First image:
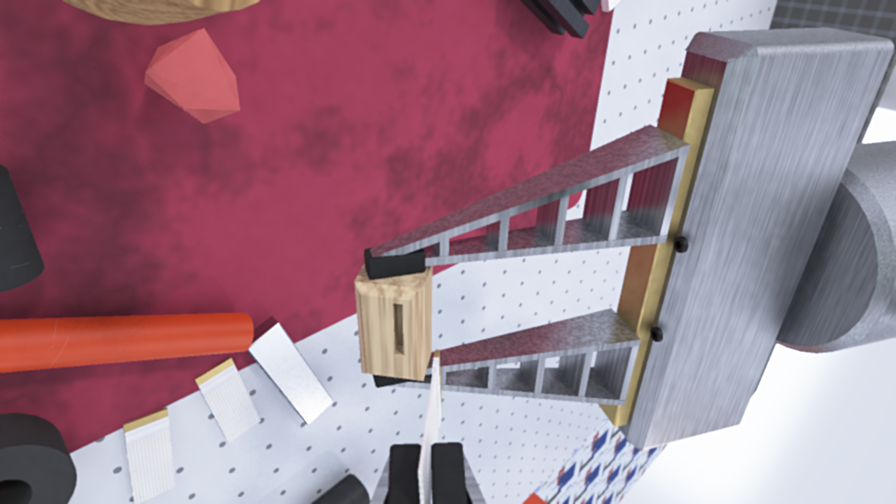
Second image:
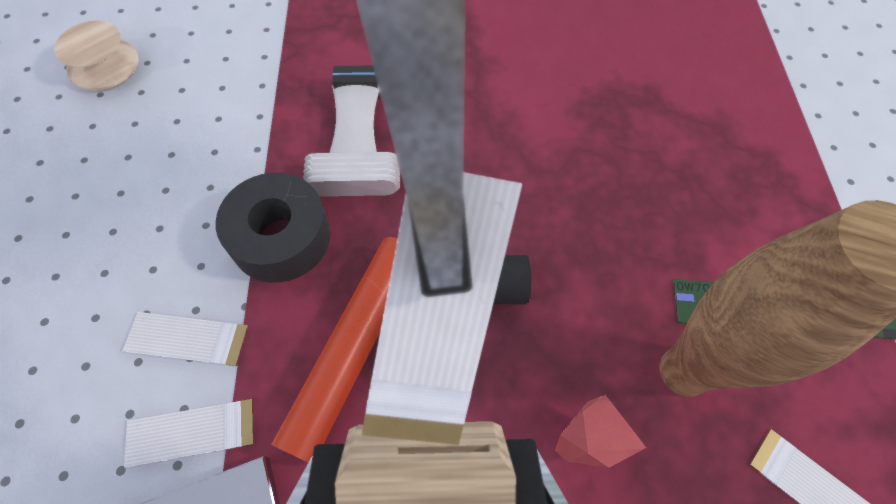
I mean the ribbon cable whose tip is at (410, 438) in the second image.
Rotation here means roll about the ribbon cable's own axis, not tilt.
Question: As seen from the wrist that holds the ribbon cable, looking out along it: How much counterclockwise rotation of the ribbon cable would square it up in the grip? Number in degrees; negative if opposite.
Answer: -2

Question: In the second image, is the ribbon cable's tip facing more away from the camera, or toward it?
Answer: Away

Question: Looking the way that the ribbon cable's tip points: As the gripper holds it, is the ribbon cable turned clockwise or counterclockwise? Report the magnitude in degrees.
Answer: Counterclockwise, 2 degrees
